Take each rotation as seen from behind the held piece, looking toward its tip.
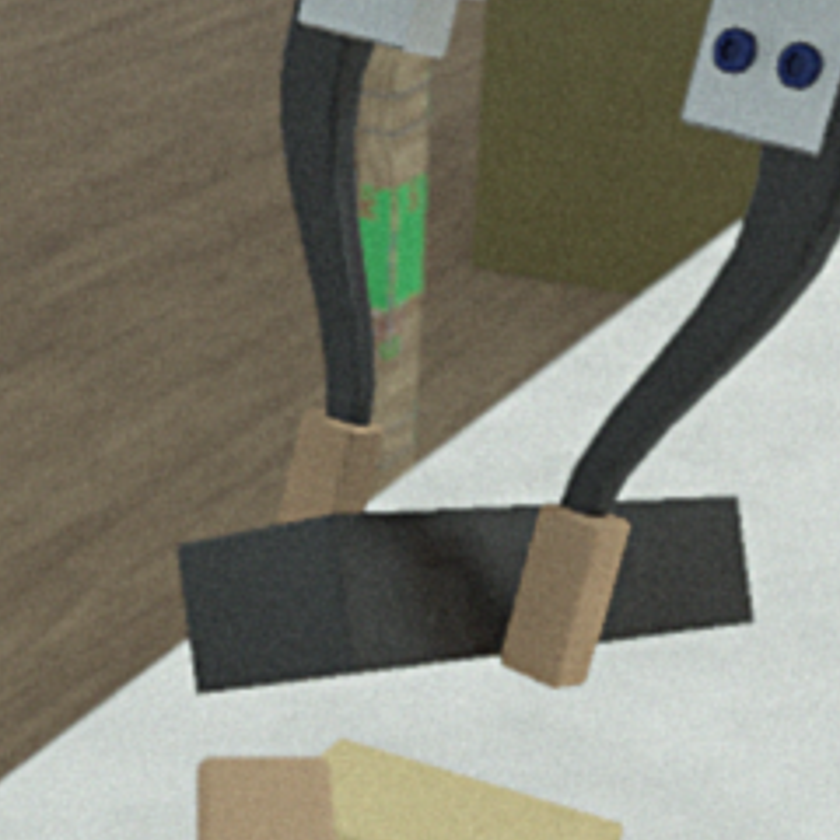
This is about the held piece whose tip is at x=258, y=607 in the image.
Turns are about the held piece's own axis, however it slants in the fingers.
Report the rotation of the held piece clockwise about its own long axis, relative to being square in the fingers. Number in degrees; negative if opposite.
+27
